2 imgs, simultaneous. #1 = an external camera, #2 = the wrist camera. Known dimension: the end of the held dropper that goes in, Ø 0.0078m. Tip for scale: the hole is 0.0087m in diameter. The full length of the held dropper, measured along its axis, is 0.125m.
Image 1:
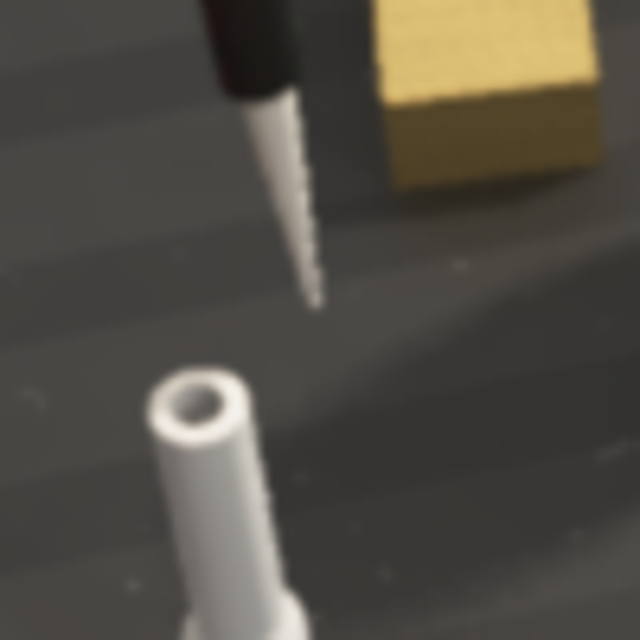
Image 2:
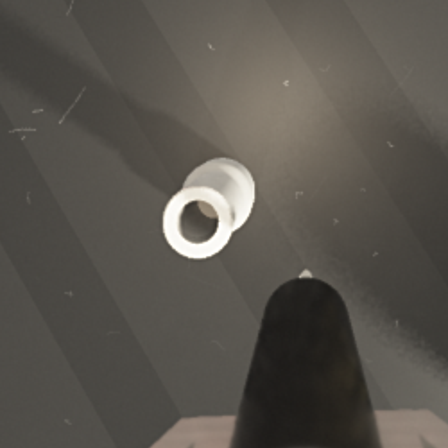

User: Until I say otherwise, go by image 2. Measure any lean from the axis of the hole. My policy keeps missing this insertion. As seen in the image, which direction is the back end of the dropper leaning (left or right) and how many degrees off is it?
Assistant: Left, 2 degrees

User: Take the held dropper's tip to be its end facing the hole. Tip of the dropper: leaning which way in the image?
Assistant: Right

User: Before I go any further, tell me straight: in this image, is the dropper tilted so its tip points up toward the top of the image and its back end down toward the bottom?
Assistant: No

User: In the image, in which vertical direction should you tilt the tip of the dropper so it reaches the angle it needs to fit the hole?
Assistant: Up

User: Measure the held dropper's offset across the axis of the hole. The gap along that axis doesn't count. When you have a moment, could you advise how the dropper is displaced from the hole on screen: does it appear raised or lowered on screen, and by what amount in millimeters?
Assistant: Lowered, 9.7 mm

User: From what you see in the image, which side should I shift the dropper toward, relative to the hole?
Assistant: The left

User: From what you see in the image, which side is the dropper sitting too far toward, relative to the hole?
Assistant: The right
